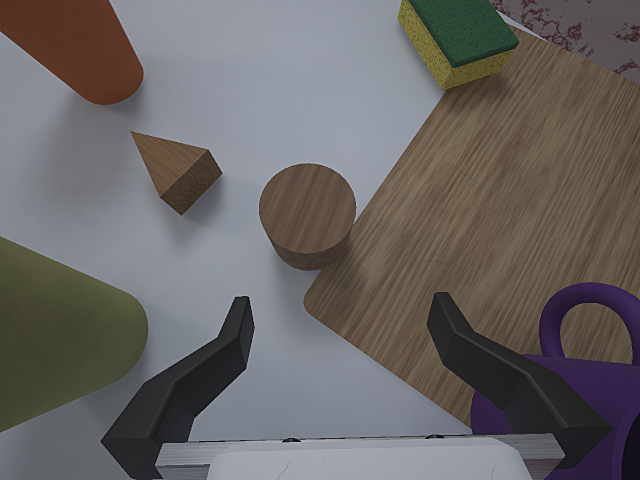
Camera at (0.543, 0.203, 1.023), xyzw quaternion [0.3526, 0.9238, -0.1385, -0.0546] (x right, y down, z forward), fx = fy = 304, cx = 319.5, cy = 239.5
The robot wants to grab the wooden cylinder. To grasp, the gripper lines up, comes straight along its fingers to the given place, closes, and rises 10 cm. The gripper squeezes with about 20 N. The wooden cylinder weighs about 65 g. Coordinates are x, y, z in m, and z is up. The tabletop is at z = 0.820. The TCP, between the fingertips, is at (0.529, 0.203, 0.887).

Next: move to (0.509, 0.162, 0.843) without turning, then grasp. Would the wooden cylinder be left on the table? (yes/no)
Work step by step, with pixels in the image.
Open fingertips: (251, 245) and (377, 243)
Their height above the table: 0.023 m
Way in: clear.
The fingers overlap it by 0.024 m from their tips.
Width at the pads: 0.050 m
Once gripped, the pads press on it about 25° from head-on.
Weight: about 65 g
Center of mass: (308, 221)
The pads can hold that.
Answer: no
